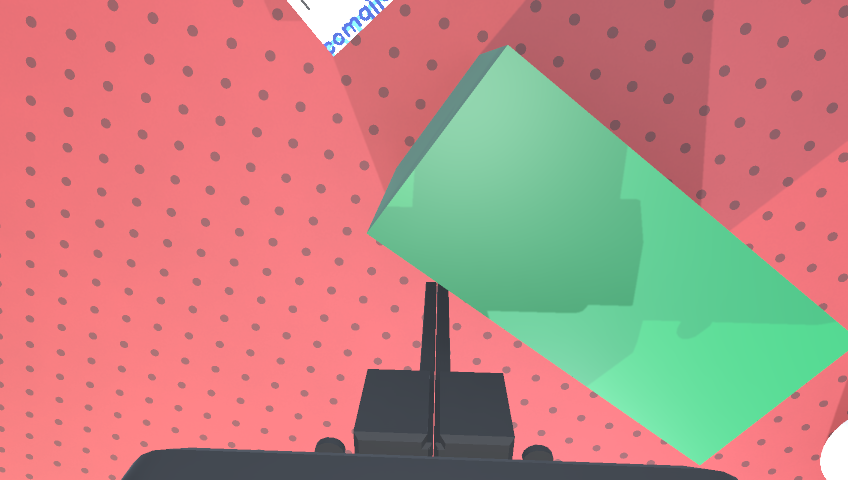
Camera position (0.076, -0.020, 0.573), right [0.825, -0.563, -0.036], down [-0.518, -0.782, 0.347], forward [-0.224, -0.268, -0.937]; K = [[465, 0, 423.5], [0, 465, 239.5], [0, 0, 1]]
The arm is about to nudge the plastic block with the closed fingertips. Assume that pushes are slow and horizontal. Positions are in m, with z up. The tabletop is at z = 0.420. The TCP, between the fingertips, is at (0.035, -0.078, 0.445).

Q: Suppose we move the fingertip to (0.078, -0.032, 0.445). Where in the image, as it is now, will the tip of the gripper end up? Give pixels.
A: (471, 104)

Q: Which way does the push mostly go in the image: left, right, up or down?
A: up

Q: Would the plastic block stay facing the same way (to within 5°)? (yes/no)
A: no
